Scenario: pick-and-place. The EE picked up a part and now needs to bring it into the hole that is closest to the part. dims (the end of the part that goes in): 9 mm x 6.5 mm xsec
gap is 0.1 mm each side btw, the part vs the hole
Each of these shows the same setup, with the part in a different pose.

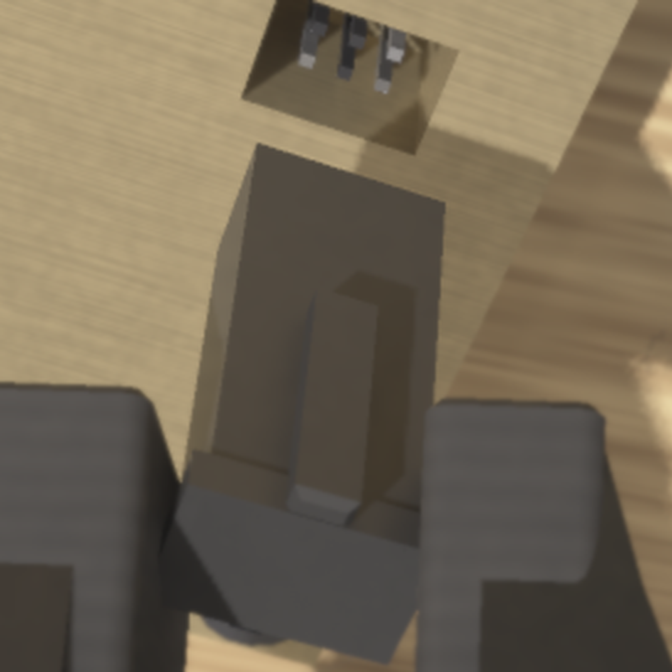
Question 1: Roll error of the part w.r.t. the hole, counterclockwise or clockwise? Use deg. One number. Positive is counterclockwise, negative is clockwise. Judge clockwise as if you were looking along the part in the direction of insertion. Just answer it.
0
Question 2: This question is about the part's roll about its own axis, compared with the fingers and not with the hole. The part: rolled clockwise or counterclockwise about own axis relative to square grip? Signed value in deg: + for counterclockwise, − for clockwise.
-19
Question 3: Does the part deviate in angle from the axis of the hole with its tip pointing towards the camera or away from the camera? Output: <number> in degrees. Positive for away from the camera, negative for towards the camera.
0
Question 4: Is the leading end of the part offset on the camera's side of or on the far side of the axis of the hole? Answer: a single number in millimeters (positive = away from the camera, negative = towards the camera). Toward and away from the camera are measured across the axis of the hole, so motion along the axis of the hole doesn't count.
-0.1
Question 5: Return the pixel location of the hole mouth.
(349, 75)
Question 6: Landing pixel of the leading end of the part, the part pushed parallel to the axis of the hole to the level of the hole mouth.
(348, 73)

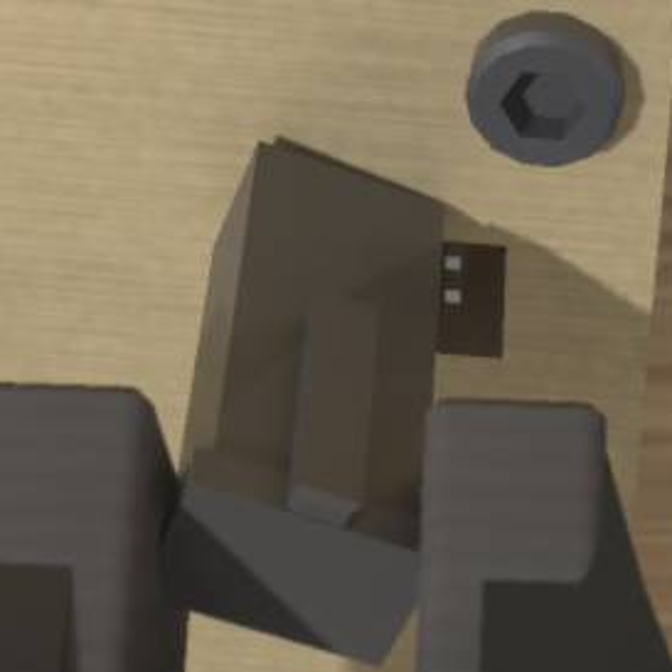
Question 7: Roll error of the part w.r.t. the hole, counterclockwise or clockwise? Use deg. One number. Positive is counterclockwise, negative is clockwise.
-22
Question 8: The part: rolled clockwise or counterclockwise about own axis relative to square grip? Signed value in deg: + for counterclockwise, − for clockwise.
-22
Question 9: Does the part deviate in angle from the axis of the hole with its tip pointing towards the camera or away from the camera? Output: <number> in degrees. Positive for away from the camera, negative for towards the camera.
-1
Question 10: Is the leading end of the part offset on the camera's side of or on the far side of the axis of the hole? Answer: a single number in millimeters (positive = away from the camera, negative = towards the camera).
-3.5
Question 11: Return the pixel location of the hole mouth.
(407, 295)
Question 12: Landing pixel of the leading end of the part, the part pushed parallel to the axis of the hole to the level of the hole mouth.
(330, 215)

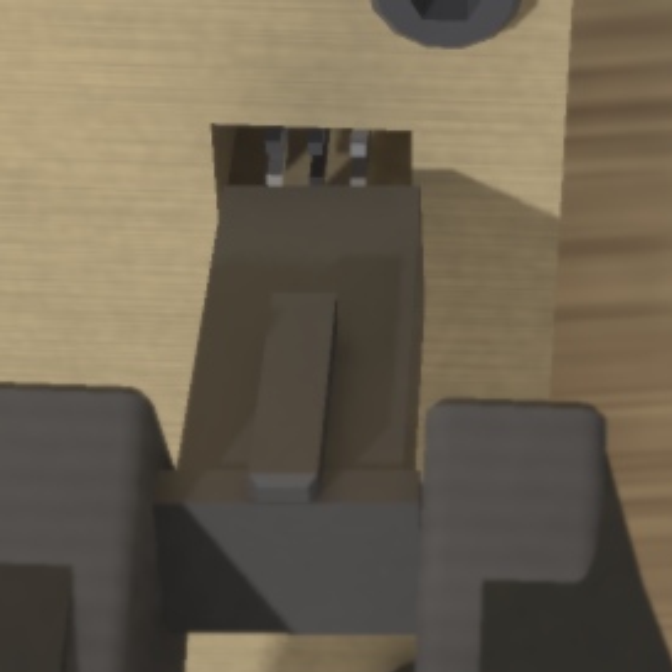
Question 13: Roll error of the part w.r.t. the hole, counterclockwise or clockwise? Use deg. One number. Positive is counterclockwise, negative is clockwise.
2
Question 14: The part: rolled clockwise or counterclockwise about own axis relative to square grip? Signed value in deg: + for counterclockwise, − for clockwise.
2
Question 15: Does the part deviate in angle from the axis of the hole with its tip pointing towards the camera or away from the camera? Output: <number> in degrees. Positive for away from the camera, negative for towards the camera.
6
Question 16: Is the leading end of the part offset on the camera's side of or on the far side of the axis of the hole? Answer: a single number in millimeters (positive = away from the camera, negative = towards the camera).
1.1
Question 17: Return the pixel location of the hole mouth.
(313, 186)
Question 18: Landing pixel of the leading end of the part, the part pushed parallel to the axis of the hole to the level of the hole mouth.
(330, 206)

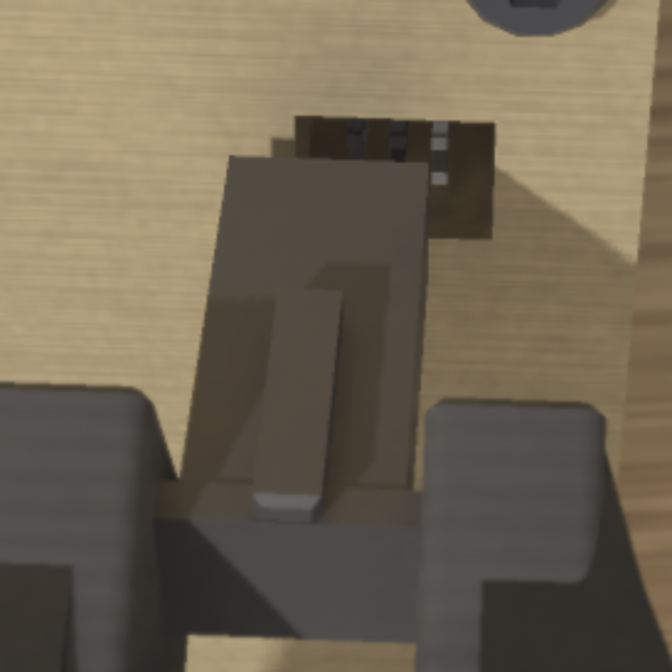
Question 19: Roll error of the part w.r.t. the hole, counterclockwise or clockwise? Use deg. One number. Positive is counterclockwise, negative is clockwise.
0
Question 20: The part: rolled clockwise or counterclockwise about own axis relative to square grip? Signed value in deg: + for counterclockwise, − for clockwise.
0
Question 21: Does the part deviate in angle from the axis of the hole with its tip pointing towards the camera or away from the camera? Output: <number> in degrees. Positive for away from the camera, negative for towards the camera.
-2
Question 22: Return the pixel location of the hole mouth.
(395, 179)
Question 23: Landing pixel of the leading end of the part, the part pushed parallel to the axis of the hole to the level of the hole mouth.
(335, 177)

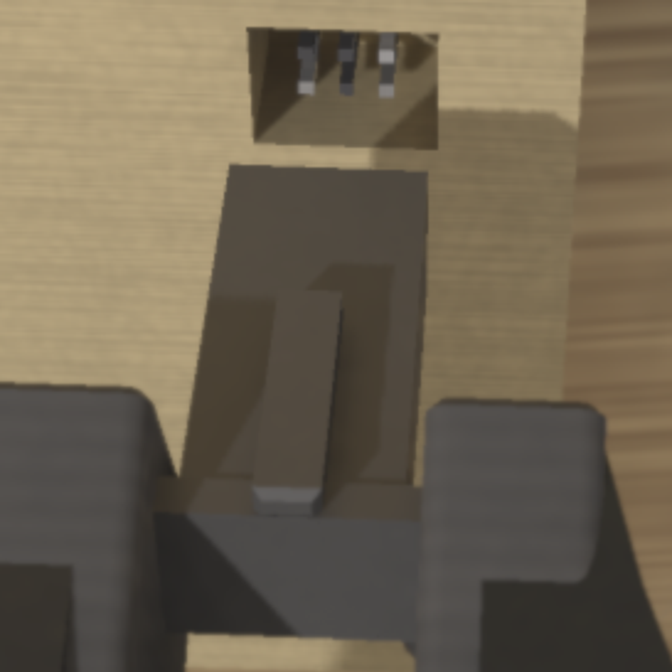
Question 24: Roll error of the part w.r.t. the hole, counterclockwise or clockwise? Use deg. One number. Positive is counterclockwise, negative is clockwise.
0
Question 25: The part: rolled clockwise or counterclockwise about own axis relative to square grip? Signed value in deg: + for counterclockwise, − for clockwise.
0
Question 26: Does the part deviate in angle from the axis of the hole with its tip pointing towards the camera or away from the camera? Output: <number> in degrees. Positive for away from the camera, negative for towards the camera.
-1
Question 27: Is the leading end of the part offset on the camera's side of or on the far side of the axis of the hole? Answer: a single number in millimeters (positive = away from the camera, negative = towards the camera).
0.0
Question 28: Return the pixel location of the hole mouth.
(344, 89)
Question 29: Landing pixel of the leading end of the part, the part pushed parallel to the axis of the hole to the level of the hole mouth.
(345, 90)

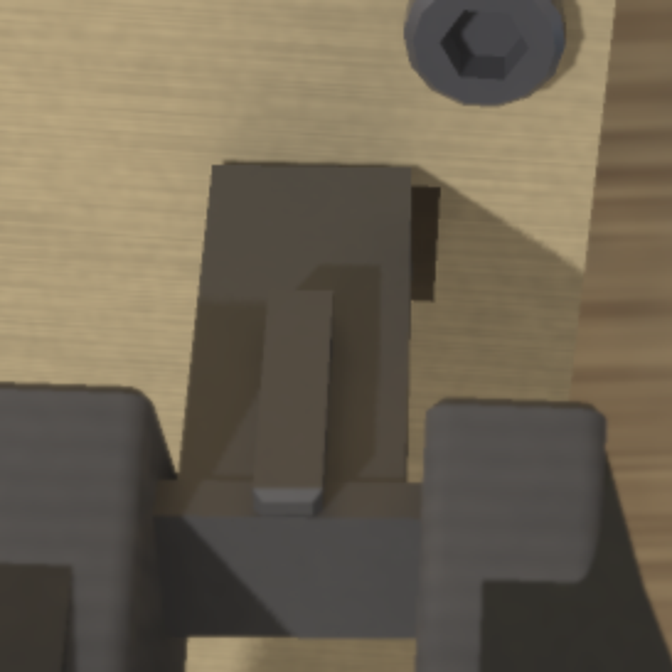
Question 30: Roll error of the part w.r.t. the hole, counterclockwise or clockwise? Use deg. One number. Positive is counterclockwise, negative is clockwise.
2
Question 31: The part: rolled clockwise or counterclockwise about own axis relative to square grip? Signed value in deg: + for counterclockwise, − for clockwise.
0
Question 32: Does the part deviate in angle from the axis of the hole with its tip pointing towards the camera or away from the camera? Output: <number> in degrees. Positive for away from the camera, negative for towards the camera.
0
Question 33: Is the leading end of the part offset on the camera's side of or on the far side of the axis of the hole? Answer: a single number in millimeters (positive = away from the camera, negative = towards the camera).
-1.2
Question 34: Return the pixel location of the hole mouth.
(338, 239)
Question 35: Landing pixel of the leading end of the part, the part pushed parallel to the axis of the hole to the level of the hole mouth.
(315, 215)

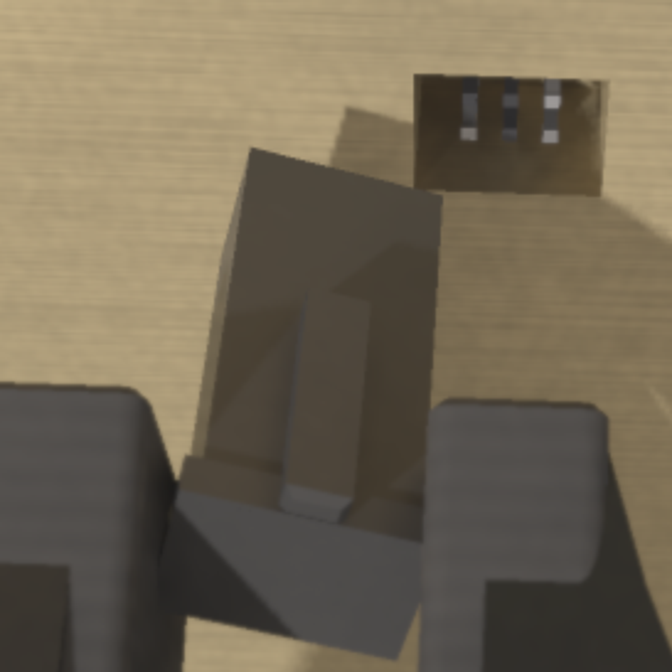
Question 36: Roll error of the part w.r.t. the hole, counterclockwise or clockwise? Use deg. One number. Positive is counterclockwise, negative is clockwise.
-15
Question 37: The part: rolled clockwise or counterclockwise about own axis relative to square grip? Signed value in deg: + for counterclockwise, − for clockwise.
-15
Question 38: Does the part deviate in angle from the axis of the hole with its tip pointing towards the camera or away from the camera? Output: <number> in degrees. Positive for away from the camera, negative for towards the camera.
0
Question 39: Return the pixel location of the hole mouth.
(509, 136)
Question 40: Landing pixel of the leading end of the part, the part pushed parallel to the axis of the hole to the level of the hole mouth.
(340, 132)

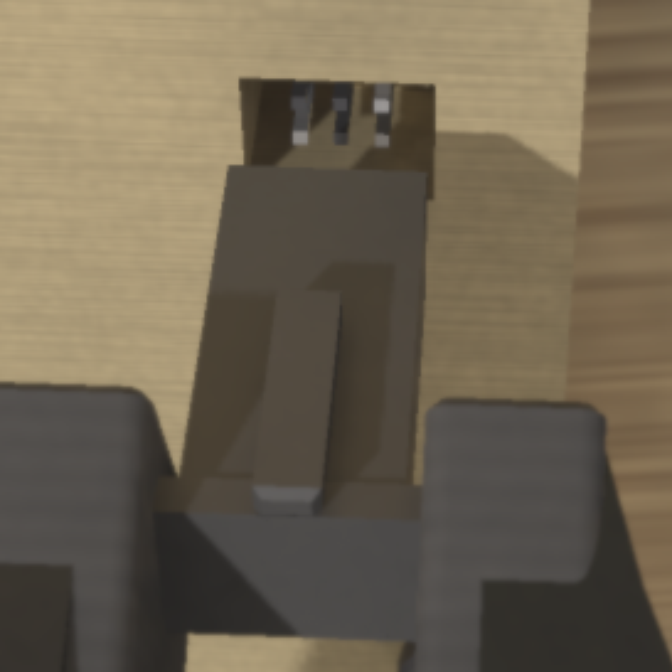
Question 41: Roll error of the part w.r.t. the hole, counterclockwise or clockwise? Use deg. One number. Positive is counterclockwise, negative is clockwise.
0
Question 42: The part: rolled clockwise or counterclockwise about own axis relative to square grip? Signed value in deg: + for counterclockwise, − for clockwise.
0
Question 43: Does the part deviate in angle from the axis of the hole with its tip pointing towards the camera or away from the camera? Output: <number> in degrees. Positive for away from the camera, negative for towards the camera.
0
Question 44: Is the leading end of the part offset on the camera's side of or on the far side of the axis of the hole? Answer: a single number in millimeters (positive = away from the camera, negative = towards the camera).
0.0
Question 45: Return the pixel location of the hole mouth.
(338, 140)
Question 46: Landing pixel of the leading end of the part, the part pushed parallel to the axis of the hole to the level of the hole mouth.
(338, 140)
